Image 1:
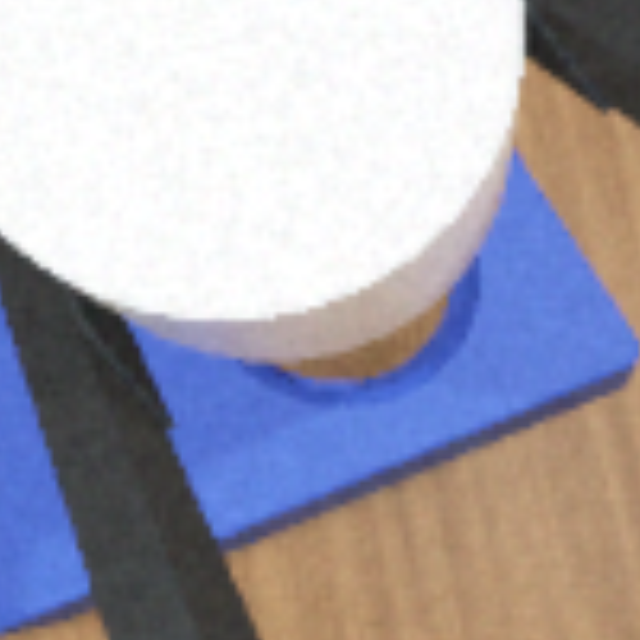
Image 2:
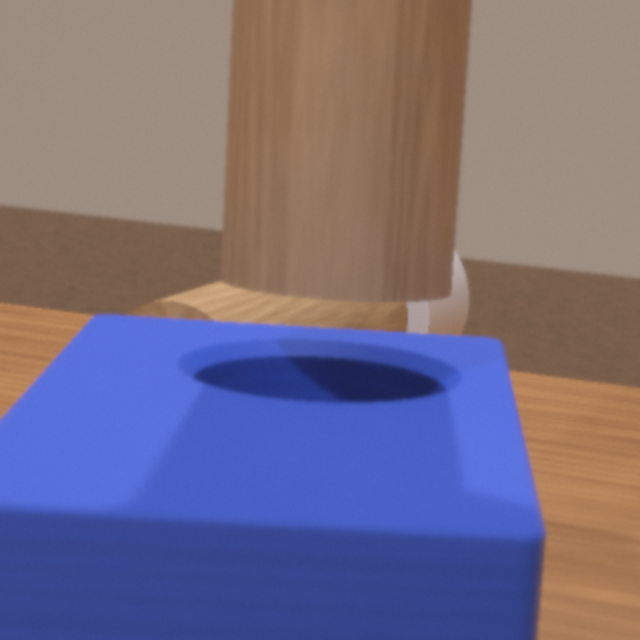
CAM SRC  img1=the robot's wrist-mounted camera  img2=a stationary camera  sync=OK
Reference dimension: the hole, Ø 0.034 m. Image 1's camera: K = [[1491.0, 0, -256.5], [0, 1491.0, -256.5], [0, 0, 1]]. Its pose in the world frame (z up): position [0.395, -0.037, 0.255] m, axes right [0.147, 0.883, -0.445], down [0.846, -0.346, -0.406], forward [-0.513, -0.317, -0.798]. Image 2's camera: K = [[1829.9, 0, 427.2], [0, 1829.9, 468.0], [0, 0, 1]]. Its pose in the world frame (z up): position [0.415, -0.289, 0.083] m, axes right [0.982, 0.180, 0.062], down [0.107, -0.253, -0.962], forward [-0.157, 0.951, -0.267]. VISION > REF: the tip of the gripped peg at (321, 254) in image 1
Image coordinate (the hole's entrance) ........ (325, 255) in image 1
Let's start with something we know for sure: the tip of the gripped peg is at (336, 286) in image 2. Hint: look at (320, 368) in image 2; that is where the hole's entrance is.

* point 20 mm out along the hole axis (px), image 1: (303, 234)
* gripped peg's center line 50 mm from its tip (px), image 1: (283, 181)
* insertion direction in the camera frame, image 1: [0.45, 0.41, 0.80]
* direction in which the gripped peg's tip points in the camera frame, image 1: [0.39, 0.43, 0.81]
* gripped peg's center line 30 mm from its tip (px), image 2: (350, 53)
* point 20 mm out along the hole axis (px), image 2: (327, 219)
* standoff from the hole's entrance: 11 mm
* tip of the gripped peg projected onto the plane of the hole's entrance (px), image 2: (332, 369)
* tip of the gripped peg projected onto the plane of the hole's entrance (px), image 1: (333, 265)
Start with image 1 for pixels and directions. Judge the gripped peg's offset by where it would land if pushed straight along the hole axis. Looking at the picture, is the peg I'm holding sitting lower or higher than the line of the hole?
lower
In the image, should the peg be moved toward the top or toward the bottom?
Top
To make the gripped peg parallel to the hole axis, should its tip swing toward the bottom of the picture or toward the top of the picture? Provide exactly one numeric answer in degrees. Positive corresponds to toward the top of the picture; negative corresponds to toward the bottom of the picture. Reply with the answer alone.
1
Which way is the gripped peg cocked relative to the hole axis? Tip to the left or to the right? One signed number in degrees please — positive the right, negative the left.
-3
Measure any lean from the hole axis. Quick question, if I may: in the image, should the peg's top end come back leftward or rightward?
It should come back 3° leftward.
